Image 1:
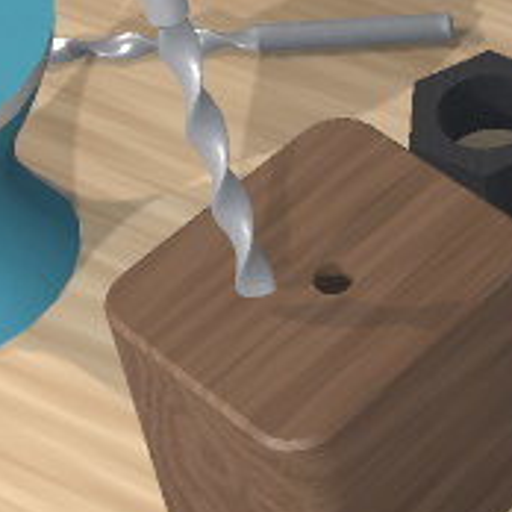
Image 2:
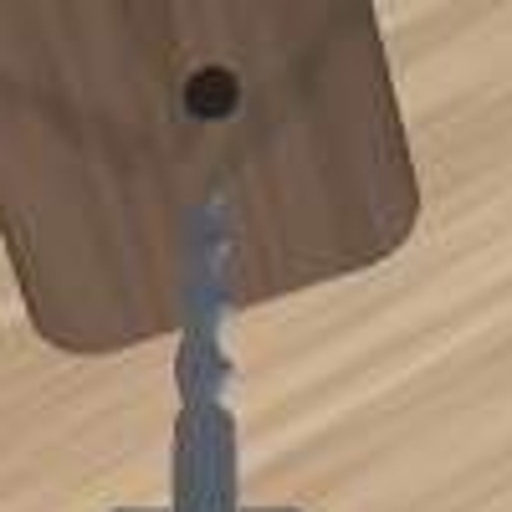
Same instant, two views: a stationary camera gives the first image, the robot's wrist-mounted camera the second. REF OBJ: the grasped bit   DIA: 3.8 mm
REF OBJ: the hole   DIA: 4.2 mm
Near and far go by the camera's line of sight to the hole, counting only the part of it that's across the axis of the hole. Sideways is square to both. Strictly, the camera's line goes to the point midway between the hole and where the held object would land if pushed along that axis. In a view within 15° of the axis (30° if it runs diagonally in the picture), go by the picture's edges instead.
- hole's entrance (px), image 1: (333, 278)
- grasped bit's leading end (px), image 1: (257, 290)
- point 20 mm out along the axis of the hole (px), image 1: (308, 142)
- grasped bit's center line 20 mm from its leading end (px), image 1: (206, 131)
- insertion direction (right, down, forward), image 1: [0.04, 0.73, 0.68]
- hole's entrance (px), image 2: (211, 93)
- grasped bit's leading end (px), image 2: (204, 206)
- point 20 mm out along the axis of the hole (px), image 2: (272, 200)
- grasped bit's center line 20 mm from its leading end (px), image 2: (204, 329)
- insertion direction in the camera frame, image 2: [-0.20, -0.39, 0.90]
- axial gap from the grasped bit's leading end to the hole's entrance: 2.6 mm
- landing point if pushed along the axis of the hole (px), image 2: (197, 192)
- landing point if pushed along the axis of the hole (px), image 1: (261, 307)

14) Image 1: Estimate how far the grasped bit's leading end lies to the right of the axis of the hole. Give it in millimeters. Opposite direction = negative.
-7.6

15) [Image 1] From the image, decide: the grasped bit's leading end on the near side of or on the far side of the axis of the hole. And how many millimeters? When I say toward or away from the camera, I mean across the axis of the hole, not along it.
near side, 1.6 mm

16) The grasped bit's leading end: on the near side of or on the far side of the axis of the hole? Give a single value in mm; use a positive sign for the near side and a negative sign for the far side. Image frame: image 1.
1.6

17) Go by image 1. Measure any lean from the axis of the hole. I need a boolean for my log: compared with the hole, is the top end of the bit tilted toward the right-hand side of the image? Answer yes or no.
no

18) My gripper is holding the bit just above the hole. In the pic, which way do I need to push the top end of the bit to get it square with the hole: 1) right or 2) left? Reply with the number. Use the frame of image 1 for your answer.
1

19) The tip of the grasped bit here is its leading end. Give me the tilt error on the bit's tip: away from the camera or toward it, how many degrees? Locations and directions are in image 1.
Toward the camera, 11°

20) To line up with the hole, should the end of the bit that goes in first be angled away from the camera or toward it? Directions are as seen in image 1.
away

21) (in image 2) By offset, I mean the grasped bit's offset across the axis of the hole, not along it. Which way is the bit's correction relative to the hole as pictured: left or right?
Right
